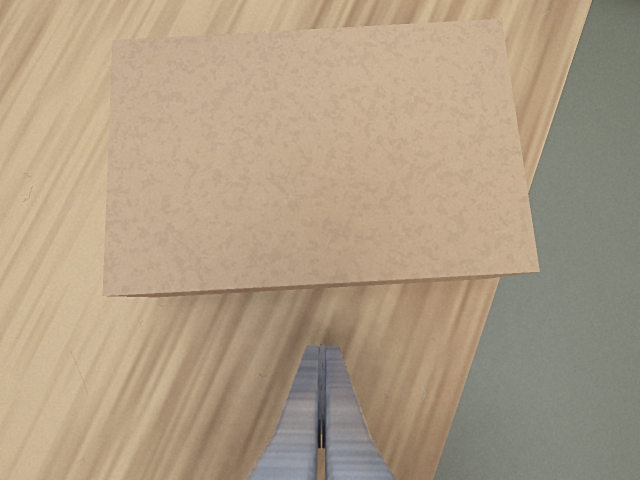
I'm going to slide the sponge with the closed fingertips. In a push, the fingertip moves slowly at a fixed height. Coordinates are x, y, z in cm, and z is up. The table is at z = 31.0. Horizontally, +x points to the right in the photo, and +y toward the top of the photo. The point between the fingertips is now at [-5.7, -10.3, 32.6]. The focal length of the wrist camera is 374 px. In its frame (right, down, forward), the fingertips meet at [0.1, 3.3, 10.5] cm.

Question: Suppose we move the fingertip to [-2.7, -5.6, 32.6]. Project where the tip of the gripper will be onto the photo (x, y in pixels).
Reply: [423, 197]

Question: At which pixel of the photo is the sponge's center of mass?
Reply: [315, 169]

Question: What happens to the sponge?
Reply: It slides, and turns counterclockwise by about 25° (seen from above).

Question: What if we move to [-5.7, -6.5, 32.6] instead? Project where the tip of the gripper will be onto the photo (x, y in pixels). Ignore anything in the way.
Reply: [321, 227]

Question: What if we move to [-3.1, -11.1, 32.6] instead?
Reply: [418, 391]

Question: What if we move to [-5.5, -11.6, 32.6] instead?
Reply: [330, 409]

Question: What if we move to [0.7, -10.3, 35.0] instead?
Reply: [619, 375]

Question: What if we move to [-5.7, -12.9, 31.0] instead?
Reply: [324, 438]
